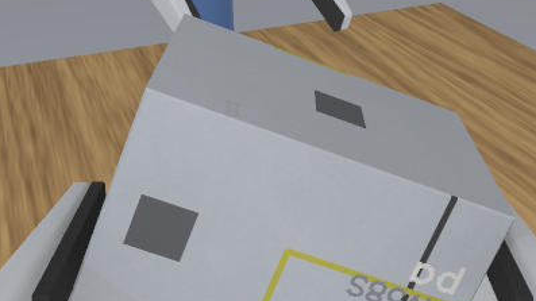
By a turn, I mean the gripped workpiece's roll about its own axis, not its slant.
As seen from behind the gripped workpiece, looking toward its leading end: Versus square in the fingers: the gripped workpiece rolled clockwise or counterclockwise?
clockwise
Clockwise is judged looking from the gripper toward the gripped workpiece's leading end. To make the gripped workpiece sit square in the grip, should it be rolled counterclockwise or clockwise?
counterclockwise
